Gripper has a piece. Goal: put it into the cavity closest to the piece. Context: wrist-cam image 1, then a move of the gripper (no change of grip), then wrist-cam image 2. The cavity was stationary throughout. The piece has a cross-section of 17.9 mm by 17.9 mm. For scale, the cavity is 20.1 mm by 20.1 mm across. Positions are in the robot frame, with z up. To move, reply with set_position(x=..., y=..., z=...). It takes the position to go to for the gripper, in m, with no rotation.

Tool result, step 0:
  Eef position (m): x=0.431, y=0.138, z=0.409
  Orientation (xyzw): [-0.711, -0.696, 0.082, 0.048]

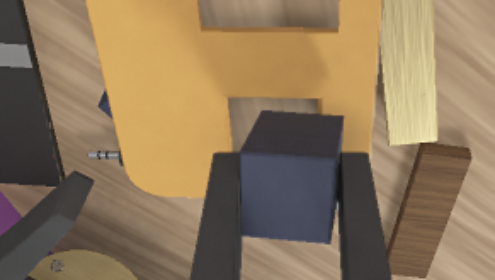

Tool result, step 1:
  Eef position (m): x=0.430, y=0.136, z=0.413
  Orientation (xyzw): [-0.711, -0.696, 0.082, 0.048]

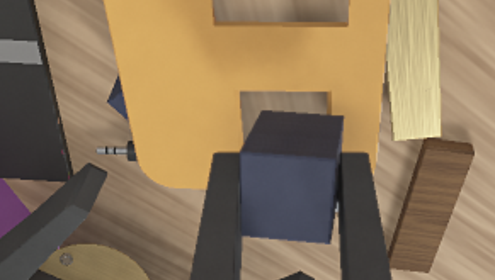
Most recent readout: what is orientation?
[-0.711, -0.696, 0.082, 0.048]
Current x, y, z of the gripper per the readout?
x=0.430, y=0.136, z=0.413
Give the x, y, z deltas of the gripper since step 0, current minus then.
x=-0.001, y=-0.002, z=0.004
